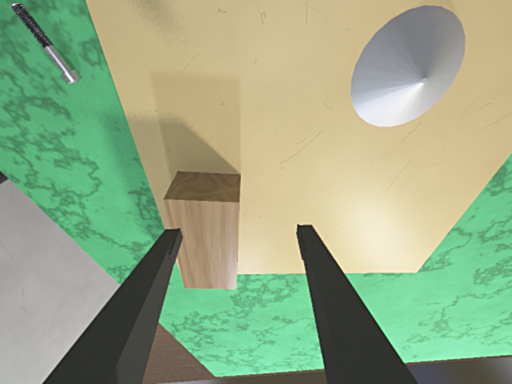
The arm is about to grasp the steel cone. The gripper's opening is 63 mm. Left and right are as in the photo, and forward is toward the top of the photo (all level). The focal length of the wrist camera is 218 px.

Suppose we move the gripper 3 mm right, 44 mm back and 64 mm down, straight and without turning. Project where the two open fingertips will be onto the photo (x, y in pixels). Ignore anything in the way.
[212, 212] and [282, 210]

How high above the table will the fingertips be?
3 mm

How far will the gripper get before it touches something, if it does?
About 39 mm

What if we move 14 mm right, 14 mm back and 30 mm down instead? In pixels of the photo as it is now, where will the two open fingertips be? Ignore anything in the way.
[217, 213] and [307, 210]

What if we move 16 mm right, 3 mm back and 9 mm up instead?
[208, 248] and [328, 244]
